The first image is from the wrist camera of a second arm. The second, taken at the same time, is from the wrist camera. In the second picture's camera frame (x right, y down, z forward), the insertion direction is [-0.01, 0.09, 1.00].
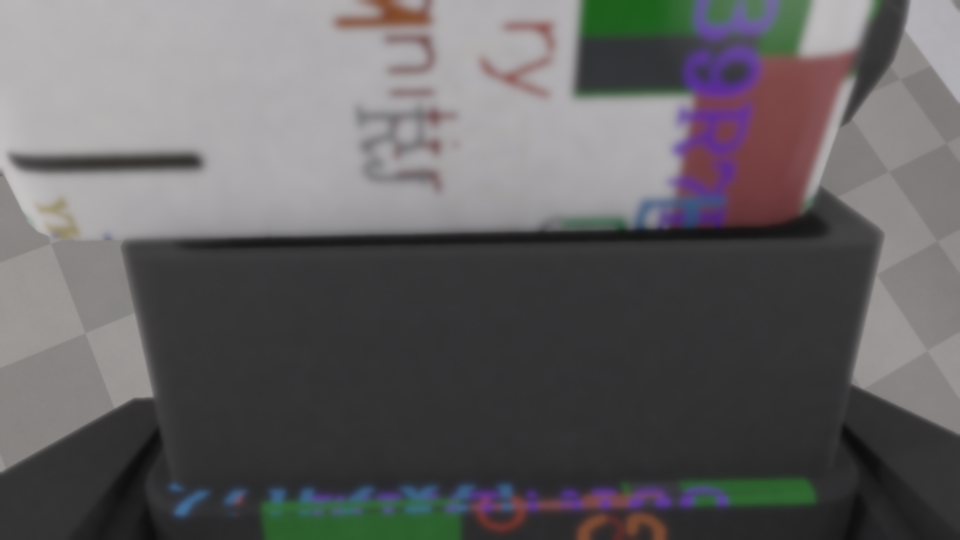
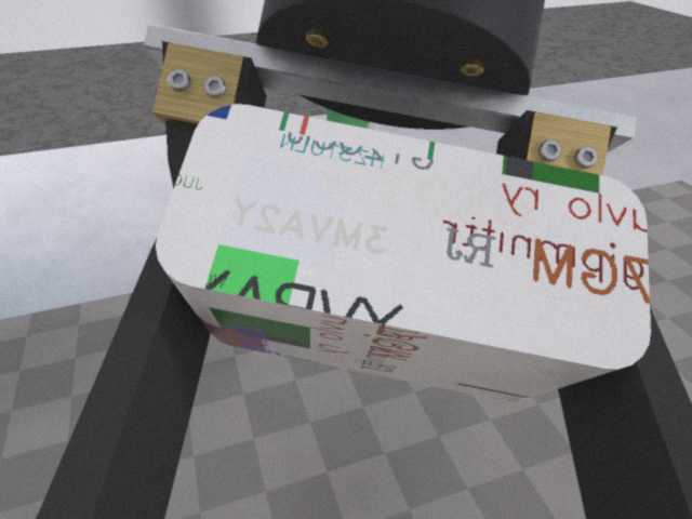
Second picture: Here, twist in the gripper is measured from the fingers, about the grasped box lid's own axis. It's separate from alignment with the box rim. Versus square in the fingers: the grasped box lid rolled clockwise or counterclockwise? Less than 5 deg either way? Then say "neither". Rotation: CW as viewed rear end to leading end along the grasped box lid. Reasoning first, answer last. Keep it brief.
Across its leading end, its midline runs from (218, 270) to (542, 334)
Square in the fingers, that would run from (214, 289) to (541, 314)
So it's rolled about 7° clockwise
Answer: clockwise
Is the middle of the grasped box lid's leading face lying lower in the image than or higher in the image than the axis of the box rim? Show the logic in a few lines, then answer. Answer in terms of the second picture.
Leading end at (380, 302), box rim at (352, 271)
Gap along the axis ≈ 3.9 mm
Pushed straight on, it lands at (378, 302)
Its miss has a component of 30.9 px down in the image
Scale that way ≈ 5.4 px/mm
Offset = 30.9 / 5.4 = 5.7 mm
Answer: lower
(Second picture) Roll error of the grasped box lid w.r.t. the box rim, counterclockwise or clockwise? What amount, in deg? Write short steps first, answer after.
Across its leading end, its midline runs from (218, 270) to (542, 334)
Matched to the box rim, that would run from (218, 270) to (542, 333)
So it's rolled about 0°
Answer: 0 deg
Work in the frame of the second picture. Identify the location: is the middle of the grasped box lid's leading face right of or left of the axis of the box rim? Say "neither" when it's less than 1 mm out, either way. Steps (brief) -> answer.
Leading end at (380, 302), box rim at (352, 271)
Gap along the axis ≈ 3.9 mm
Pushed straight on, it lands at (378, 302)
Its miss has a component of 26.3 px right
Scale that way ≈ 5.4 px/mm
Offset = 26.3 / 5.4 = 4.9 mm
Answer: right
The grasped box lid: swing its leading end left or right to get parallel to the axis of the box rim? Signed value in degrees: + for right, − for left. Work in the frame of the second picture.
4
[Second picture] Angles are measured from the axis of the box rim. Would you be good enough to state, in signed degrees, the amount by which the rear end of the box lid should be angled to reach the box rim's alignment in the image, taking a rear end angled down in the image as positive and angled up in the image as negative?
+16°
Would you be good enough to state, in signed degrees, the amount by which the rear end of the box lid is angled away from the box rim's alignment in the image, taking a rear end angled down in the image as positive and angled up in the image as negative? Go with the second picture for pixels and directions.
-16°
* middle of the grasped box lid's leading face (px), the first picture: (424, 139)
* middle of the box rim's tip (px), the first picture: (498, 201)
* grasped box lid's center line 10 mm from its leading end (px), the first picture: (417, 22)
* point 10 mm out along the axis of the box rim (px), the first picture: (498, 72)
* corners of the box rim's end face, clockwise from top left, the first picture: (105, 258), (200, 168), (783, 159), (902, 244)
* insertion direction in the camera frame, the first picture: [0.01, 0.91, 0.41]
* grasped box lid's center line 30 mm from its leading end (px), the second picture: (410, 230)
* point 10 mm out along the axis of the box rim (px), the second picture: (353, 267)
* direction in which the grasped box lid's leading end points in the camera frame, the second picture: [-0.07, 0.37, 0.93]
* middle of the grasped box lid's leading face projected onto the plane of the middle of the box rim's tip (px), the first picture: (426, 183)
